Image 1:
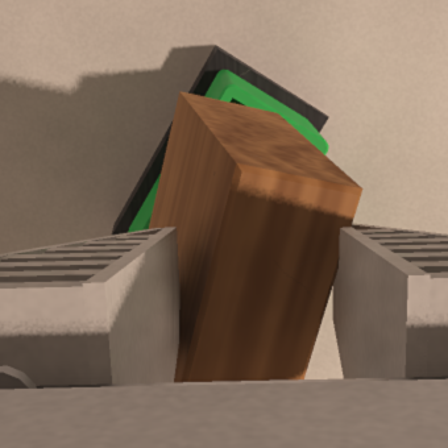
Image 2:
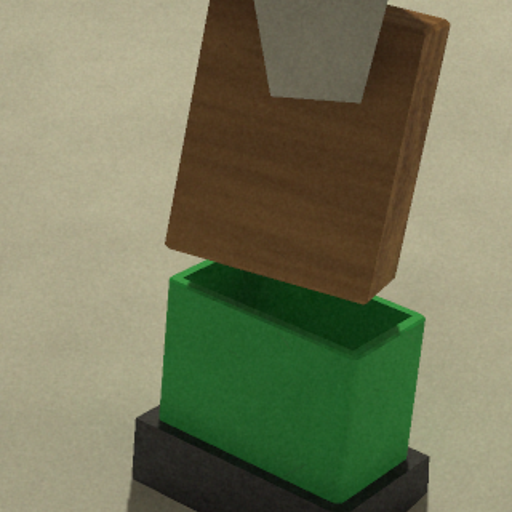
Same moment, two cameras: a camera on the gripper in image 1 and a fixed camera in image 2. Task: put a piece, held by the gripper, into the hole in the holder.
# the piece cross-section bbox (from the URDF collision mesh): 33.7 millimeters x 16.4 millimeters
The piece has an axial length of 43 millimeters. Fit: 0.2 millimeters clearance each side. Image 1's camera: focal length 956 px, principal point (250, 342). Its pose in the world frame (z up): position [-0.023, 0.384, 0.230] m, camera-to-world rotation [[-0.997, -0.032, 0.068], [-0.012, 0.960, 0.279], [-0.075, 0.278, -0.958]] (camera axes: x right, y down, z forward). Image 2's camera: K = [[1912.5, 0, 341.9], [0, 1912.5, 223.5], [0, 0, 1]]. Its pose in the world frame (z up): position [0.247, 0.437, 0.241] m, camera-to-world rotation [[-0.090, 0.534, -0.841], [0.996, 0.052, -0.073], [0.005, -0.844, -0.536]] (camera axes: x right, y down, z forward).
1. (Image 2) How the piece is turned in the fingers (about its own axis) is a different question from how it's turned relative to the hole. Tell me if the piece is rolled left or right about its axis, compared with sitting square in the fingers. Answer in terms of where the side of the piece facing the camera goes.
left
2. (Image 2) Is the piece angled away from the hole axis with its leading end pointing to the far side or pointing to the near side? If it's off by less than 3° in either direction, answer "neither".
near side
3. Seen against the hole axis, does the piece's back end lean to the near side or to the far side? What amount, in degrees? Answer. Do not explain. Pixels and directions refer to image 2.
far side, 9°
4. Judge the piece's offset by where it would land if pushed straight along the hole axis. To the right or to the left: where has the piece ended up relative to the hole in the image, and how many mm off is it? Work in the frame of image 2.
To the left, 3.1 mm
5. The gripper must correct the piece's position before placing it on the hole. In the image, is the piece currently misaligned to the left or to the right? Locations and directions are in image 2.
To the left
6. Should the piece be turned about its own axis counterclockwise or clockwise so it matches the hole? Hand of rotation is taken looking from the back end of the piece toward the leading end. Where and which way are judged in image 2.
clockwise
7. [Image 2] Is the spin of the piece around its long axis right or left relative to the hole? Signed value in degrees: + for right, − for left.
17
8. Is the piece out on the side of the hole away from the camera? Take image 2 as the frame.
No
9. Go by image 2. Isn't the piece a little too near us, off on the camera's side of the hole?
Yes
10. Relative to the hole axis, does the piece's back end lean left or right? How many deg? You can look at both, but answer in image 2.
right, 5°
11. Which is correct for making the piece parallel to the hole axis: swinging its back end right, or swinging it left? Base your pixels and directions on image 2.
left
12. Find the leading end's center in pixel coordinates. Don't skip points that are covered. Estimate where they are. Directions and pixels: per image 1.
(203, 201)
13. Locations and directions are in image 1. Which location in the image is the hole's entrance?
(223, 209)
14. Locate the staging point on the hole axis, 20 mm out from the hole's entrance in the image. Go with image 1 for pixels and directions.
(229, 239)
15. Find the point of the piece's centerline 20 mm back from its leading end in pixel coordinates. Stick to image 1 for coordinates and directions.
(228, 242)
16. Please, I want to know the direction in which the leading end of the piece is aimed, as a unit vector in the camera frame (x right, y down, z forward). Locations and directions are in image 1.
[-0.22, -0.43, 0.87]
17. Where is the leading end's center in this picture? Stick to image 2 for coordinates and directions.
(280, 265)
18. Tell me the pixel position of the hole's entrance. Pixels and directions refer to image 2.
(296, 296)
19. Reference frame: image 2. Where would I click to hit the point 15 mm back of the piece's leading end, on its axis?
(298, 175)
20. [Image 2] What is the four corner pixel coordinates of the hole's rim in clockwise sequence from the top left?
(182, 277), (245, 247), (412, 315), (353, 350)
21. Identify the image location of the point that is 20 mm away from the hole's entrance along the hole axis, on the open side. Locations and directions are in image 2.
(308, 183)
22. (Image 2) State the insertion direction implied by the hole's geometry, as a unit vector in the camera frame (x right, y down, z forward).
[-0.10, 0.90, 0.41]
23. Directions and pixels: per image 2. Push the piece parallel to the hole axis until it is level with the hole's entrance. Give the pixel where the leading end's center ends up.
(276, 304)
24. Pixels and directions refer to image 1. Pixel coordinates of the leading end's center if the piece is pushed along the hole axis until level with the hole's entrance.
(203, 192)
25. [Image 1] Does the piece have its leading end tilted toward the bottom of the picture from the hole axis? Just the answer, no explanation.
no
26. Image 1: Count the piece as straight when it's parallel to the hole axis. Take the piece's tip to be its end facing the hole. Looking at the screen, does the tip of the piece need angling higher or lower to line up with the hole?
Lower
